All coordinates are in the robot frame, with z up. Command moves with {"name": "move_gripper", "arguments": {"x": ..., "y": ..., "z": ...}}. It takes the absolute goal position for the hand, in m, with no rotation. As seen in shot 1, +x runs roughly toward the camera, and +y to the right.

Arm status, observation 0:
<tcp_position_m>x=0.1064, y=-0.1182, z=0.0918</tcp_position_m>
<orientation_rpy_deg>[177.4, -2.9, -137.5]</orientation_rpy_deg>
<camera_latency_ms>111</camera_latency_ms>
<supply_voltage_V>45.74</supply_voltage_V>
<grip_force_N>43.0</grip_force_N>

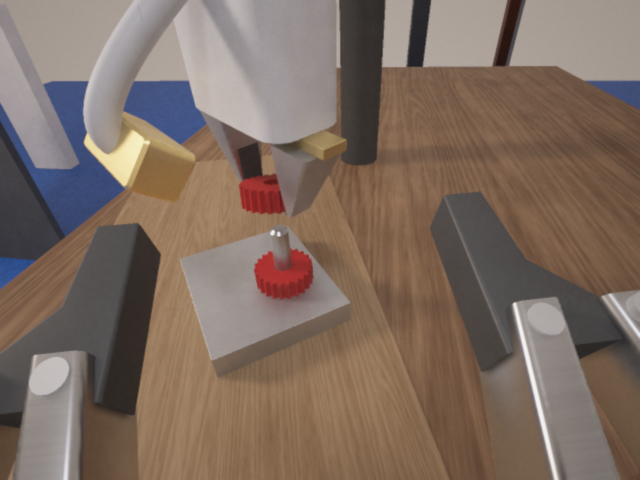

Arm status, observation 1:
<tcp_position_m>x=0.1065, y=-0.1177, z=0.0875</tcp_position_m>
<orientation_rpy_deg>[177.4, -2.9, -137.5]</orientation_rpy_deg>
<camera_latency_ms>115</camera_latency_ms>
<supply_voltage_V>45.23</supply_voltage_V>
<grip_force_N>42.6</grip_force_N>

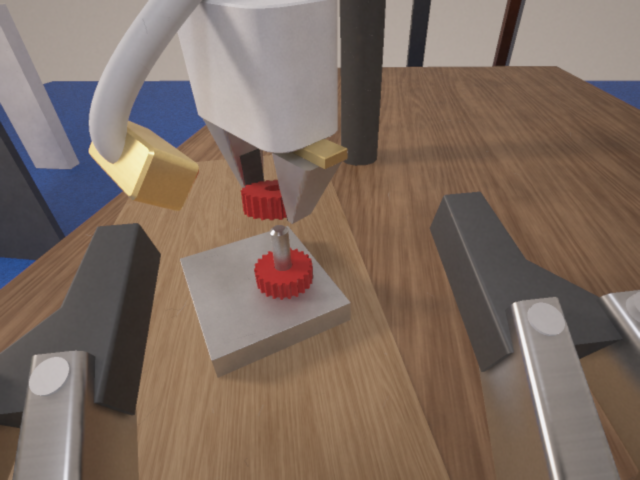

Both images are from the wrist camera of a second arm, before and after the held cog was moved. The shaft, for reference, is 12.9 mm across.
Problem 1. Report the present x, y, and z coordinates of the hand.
x=0.1065, y=-0.1177, z=0.0875

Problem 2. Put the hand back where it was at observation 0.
{"name": "move_gripper", "arguments": {"x": 0.1064, "y": -0.1182, "z": 0.0918}}

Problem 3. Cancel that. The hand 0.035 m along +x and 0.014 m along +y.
{"name": "move_gripper", "arguments": {"x": 0.1415, "y": -0.1037, "z": 0.0875}}
